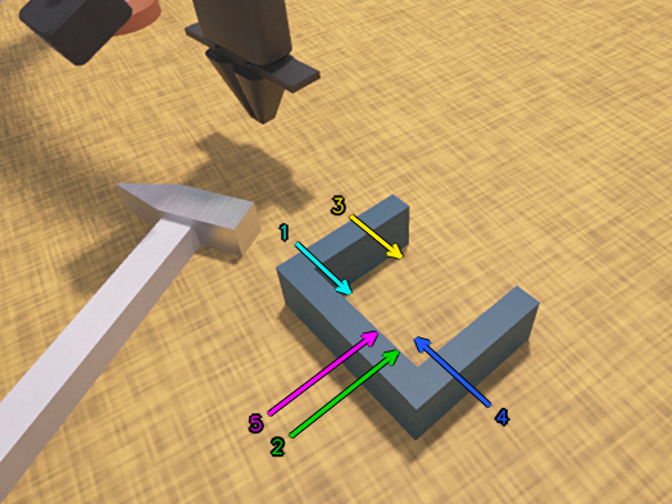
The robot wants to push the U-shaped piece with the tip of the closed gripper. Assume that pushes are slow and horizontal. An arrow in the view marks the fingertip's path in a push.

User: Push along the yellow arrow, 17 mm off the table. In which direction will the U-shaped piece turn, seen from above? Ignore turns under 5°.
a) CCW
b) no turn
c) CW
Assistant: c
